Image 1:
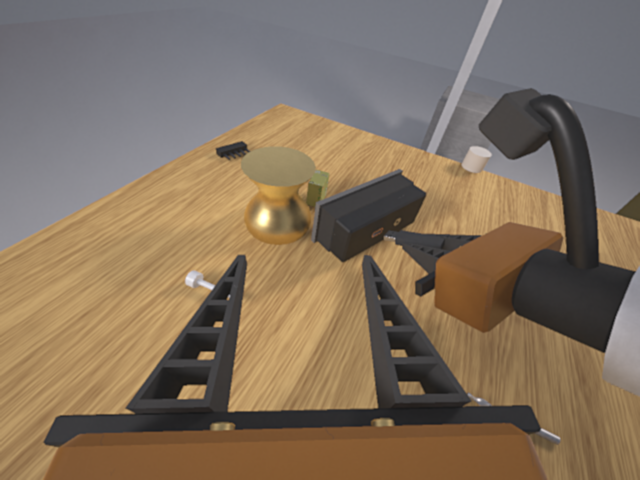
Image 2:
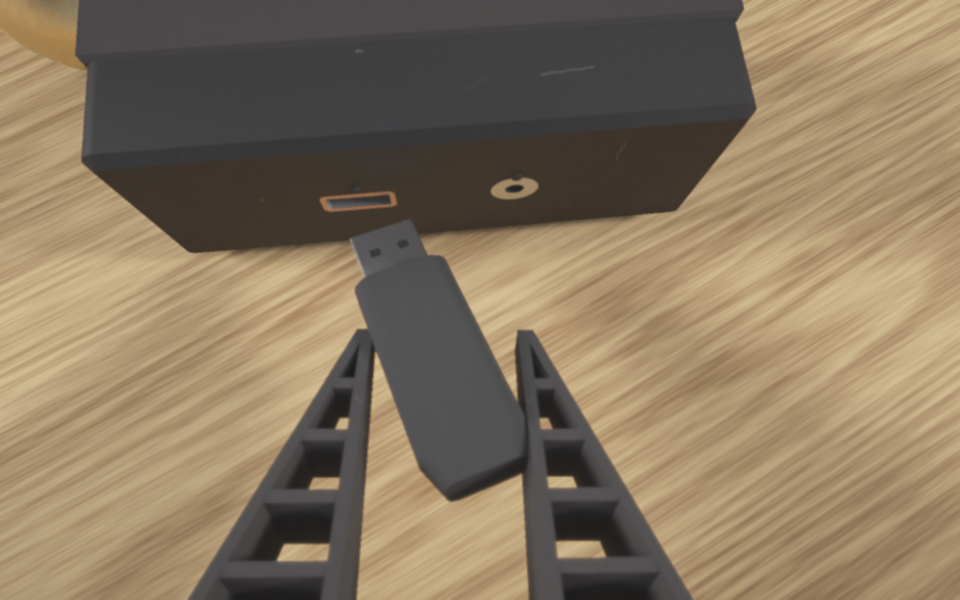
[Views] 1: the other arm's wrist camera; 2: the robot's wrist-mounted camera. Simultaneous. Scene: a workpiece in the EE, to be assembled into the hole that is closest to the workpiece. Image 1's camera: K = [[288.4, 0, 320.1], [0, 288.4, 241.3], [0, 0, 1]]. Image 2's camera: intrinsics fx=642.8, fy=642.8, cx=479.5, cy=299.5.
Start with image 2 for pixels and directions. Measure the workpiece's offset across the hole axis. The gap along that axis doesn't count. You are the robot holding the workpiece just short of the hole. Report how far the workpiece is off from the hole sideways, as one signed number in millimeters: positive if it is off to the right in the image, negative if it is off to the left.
+4 mm

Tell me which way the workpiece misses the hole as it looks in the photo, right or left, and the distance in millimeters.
Right, 4 millimeters

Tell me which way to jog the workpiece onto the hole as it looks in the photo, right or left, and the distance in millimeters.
Left, 4 millimeters

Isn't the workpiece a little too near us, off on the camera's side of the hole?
Yes

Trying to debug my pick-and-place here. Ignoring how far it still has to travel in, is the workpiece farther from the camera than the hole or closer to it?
Closer

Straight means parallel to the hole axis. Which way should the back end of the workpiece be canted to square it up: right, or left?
It should be canted left.

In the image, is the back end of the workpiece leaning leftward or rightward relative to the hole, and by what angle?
Rightward, 14°

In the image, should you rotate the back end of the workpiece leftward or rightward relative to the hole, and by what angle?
Leftward, 14°

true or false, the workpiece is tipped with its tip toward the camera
false

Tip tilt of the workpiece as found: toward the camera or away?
As found, the tip is tilted 24° away from the camera.
